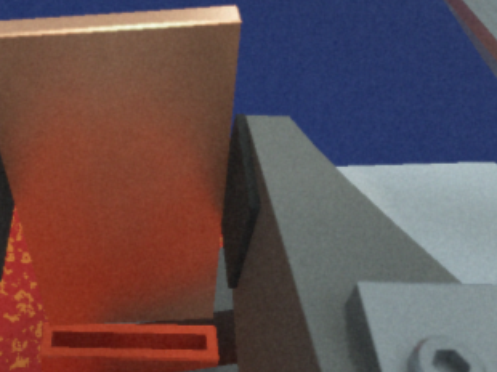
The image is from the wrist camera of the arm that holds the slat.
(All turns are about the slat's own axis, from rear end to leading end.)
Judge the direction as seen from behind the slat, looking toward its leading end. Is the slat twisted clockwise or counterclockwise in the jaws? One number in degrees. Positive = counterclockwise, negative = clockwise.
+2
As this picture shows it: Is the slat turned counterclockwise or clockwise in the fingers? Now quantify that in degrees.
counterclockwise, 2 degrees
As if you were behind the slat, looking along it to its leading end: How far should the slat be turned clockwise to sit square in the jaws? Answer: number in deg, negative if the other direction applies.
+2
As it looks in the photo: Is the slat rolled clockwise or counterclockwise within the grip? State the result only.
counterclockwise
